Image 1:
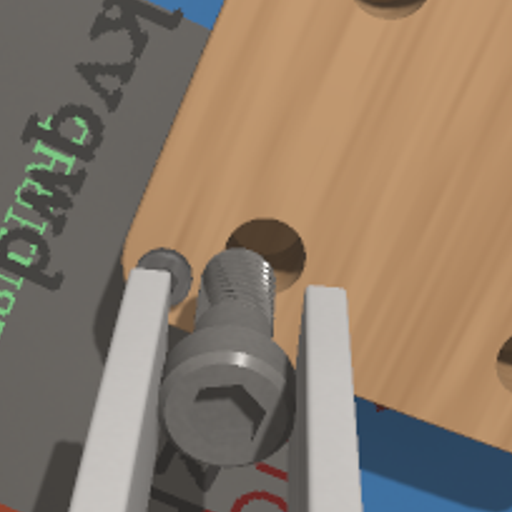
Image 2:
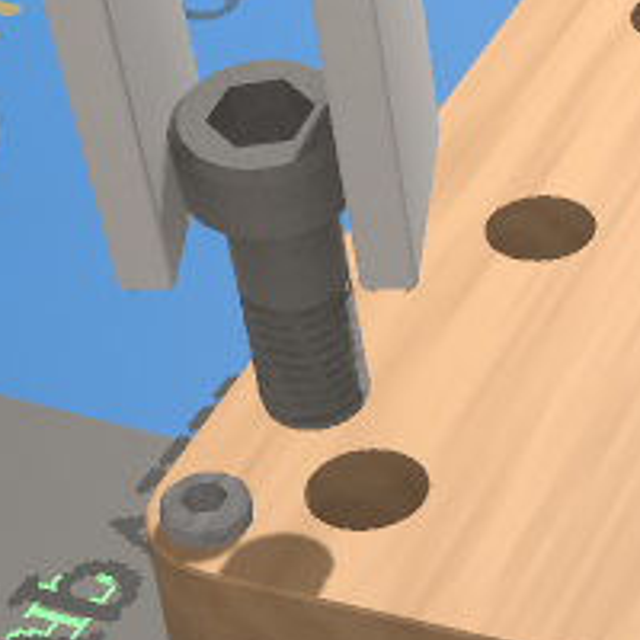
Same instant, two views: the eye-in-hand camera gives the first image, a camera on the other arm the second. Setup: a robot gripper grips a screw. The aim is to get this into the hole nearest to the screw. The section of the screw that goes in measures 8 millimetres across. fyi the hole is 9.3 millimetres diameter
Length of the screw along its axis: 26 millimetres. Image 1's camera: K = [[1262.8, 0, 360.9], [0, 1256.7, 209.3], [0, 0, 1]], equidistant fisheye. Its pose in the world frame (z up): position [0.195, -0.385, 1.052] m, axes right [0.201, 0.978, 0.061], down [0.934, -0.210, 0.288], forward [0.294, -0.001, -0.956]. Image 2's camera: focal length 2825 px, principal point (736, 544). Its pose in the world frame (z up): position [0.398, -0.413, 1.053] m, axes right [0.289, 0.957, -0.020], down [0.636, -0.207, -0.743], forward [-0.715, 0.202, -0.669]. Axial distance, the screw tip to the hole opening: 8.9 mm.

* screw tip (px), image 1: (238, 279)
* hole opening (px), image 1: (264, 257)
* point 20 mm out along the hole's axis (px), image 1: (262, 323)
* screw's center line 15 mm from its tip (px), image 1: (231, 351)
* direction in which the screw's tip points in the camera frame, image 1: [-0.04, -0.41, 0.91]
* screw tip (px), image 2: (316, 393)
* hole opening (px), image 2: (367, 489)
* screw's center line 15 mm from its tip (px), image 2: (285, 240)
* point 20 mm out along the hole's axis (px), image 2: (336, 269)
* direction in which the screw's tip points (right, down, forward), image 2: [0.02, 0.65, 0.76]
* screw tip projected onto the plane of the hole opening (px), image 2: (330, 487)
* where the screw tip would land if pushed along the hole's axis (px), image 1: (240, 253)
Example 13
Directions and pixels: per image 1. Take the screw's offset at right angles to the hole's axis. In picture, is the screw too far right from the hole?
No
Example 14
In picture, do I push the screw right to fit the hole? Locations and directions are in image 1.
Yes
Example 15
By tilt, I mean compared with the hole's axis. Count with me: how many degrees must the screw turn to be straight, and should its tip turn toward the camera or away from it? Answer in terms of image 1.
7 degrees, away from the camera.
